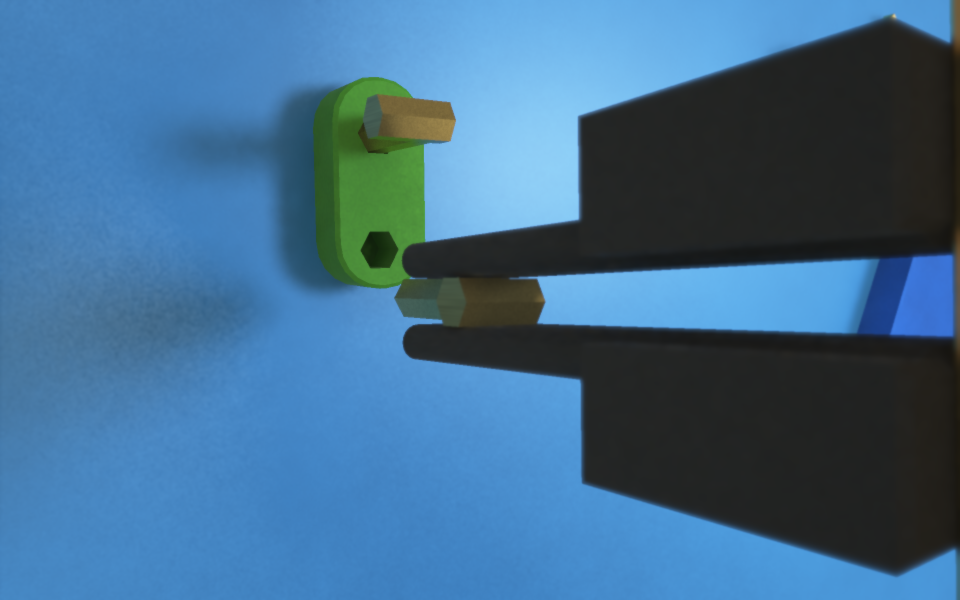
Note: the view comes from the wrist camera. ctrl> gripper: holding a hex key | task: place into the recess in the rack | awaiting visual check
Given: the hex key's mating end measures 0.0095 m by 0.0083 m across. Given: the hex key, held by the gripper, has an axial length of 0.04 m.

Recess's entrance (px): (379, 250)
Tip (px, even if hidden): (411, 297)
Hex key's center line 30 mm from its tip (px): (491, 300)
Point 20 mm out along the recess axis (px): (418, 251)
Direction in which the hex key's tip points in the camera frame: [-0.57, -0.02, 0.82]
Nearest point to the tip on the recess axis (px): (419, 251)
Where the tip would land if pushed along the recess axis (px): (373, 291)
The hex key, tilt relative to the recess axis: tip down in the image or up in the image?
Down
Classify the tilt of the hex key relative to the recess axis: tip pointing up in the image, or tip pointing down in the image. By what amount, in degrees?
Down, 3 degrees
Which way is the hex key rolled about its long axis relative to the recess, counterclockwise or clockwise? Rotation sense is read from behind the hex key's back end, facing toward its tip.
Clockwise
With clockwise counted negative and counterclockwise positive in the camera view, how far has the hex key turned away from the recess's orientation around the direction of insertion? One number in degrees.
-3°
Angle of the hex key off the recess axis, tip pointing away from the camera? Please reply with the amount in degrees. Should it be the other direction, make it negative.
-1
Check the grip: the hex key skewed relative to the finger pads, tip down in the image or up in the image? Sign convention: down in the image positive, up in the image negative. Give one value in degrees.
-2
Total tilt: 4 degrees
